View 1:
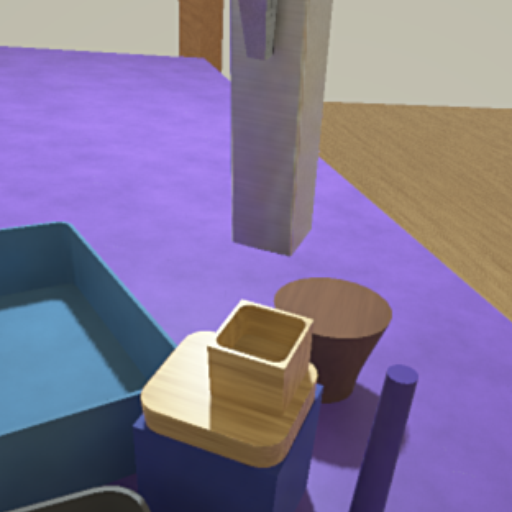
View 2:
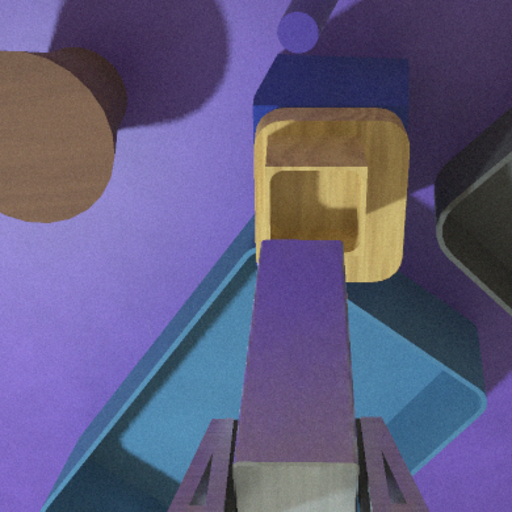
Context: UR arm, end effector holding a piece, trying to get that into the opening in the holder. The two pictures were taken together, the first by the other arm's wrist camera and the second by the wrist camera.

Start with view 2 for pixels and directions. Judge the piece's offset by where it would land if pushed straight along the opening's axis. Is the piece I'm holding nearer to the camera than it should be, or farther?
It's nearer than it should be.
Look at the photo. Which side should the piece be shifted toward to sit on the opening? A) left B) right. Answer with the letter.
B
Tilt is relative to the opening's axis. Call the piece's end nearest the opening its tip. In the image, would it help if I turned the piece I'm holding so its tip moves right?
No
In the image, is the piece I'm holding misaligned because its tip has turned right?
Yes
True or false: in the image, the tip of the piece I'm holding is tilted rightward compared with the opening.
True
